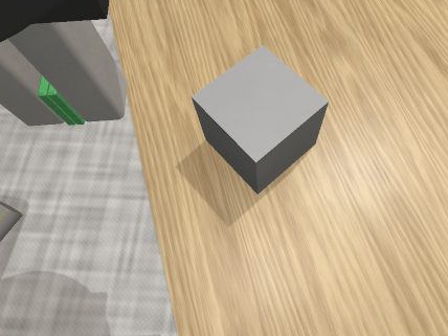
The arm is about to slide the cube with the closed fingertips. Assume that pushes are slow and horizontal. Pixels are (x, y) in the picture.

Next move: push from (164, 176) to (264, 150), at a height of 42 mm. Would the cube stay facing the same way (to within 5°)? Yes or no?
No
